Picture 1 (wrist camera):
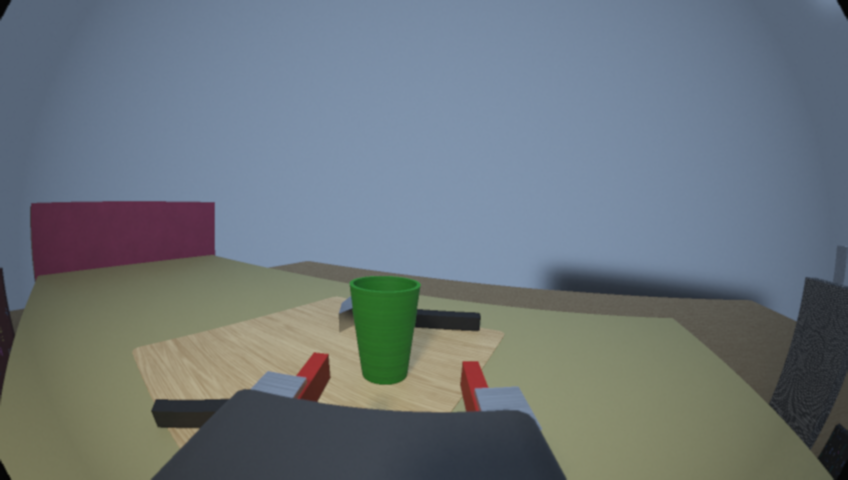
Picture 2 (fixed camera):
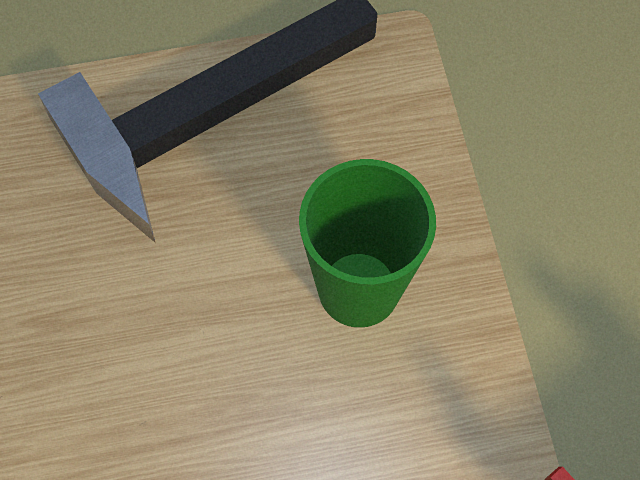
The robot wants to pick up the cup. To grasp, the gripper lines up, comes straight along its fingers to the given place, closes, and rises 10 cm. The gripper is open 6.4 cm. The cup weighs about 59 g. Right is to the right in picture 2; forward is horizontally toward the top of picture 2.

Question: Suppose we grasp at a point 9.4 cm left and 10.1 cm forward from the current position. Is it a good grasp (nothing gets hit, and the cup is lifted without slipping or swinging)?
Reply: No
